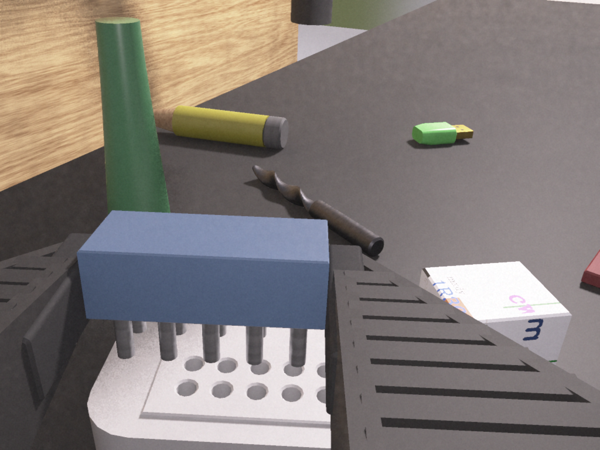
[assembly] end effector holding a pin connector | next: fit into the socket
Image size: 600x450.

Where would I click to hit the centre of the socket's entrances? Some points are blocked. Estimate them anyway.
[258, 378]
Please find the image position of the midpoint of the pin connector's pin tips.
[215, 344]
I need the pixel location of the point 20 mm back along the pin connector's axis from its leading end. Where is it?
[212, 253]
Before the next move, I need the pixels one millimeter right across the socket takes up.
4.3
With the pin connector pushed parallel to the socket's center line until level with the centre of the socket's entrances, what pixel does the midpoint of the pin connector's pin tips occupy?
[219, 424]
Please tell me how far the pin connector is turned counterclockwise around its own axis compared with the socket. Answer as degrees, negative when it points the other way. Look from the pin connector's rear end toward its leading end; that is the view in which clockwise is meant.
0
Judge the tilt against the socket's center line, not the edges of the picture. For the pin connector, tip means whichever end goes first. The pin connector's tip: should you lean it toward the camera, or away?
away
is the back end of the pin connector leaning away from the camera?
yes
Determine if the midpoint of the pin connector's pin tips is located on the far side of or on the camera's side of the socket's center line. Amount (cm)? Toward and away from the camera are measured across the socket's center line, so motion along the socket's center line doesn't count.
Camera's side, 1.31 cm
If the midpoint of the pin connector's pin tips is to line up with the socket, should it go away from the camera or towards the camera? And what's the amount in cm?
Away, 1.31 cm
